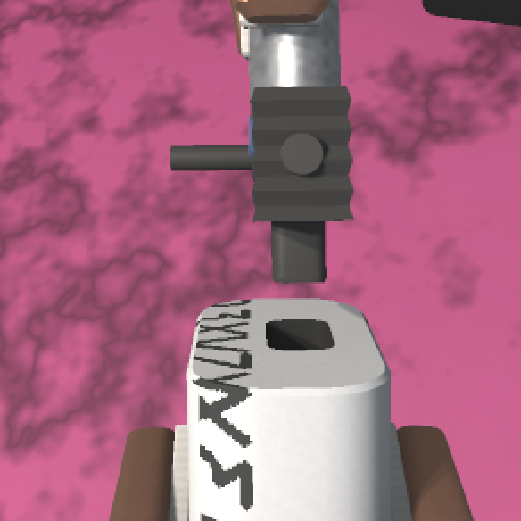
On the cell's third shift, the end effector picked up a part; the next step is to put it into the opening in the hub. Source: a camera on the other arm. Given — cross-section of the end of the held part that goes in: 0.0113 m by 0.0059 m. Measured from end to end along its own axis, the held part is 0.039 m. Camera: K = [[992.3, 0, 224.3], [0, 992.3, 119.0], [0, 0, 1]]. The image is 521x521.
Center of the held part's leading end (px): [298, 280]
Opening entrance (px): [298, 334]
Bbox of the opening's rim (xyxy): [268, 320, 332, 349]
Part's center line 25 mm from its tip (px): [294, 67]
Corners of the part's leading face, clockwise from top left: [272, 277], [319, 277], [325, 282], [275, 283]
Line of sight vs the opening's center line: 75°
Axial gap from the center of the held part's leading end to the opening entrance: 6 mm
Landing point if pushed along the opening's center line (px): [298, 333]

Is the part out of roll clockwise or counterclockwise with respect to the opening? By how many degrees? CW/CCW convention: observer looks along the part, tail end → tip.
0°

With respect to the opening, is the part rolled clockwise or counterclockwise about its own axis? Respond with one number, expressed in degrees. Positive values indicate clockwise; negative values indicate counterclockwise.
0

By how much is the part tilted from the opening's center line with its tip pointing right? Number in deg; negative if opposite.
0

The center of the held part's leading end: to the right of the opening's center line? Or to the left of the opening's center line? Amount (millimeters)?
0 mm

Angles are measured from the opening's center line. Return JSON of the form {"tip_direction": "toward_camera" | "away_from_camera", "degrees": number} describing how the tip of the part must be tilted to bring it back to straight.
{"tip_direction": "away_from_camera", "degrees": 9}

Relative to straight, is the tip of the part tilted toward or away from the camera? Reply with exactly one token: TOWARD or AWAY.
TOWARD

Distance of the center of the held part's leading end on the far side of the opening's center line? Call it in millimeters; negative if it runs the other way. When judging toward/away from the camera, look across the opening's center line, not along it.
0

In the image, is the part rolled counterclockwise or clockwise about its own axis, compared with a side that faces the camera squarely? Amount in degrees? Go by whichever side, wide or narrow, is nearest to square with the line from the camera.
Counterclockwise, 3°
